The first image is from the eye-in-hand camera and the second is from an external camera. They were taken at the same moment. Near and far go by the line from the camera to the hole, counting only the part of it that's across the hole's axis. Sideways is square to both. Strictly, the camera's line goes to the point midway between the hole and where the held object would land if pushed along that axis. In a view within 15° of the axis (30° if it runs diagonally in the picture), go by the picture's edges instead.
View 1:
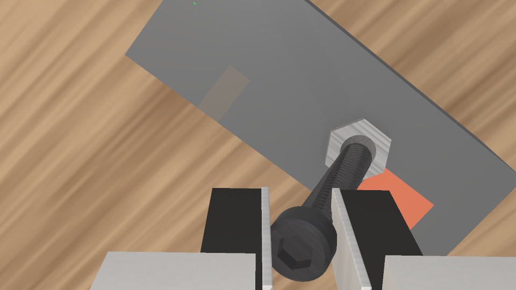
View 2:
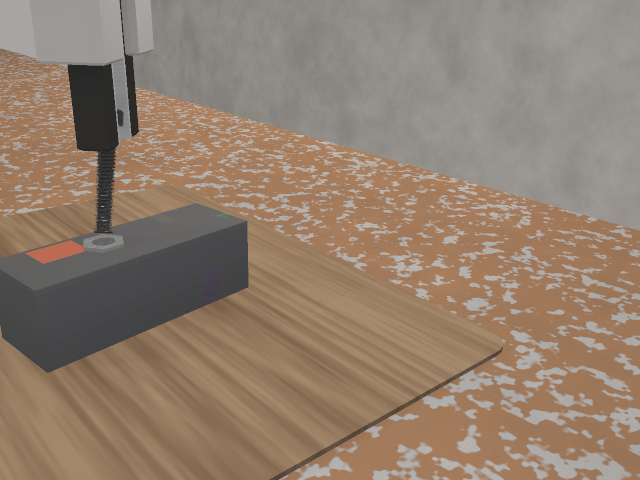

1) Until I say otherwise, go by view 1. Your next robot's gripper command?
Swing the held bolt's back end 19° right and 10° away from the camera, pivoting on its leading end. Move the held bolt 1 mm right. Then guide it straight in.
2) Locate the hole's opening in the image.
(358, 152)
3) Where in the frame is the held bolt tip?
(357, 156)
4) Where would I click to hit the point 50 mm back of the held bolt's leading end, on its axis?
(297, 248)
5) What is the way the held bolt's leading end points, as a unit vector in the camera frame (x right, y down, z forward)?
[0.36, -0.31, 0.88]
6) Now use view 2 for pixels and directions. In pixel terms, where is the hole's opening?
(103, 241)
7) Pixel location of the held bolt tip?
(103, 233)
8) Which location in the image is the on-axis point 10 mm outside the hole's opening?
(101, 218)
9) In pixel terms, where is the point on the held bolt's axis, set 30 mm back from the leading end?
(106, 161)
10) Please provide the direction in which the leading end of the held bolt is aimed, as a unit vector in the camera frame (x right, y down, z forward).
[-0.04, 1.00, 0.01]
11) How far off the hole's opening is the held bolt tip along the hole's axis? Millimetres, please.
3 mm
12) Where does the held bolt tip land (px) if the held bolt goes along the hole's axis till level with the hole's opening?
(104, 240)
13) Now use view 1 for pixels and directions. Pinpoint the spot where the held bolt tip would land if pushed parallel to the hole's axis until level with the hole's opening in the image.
(354, 152)
